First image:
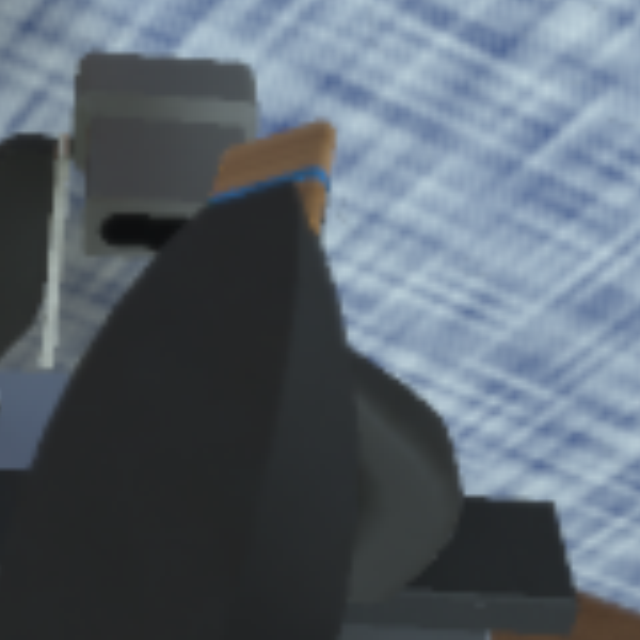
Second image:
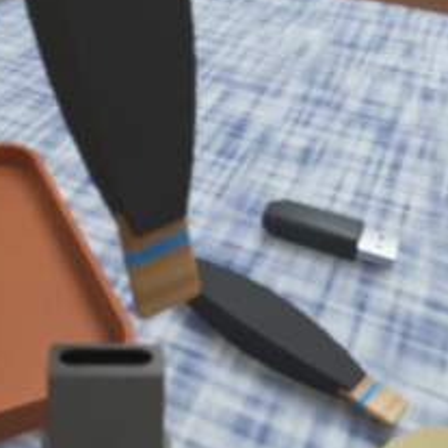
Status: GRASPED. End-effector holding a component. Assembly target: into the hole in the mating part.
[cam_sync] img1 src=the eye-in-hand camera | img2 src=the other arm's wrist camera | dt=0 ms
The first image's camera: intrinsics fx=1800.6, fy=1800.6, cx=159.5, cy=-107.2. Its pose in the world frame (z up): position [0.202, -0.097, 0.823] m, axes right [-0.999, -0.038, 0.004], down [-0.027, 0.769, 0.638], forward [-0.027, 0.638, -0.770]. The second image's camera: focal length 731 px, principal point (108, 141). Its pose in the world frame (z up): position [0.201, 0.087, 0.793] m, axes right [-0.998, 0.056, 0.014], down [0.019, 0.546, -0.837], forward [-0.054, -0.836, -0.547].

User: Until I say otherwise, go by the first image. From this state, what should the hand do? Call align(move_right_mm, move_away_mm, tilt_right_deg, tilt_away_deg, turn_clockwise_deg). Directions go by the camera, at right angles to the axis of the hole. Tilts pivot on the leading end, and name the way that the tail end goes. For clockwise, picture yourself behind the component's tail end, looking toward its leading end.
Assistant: align(-10.3, 9.0, 11, 5, 30)
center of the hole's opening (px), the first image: (167, 233)
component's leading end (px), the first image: (280, 144)
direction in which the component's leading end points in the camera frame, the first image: [0.18, -0.36, 0.92]
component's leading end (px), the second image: (168, 304)
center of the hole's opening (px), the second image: (106, 357)
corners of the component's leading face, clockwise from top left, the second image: (135, 316), (192, 288), (201, 293), (143, 321)
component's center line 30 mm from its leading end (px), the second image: (126, 93)
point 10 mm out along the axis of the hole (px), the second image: (105, 285)
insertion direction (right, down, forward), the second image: [0.00, 0.95, 0.32]
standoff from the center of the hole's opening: 1 mm
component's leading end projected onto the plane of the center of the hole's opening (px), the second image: (168, 310)
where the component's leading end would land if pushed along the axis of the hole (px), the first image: (279, 138)

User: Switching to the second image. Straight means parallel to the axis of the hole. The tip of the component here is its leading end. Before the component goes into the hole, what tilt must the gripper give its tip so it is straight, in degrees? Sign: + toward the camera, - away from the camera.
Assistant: -2°

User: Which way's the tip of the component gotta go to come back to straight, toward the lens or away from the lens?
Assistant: Away
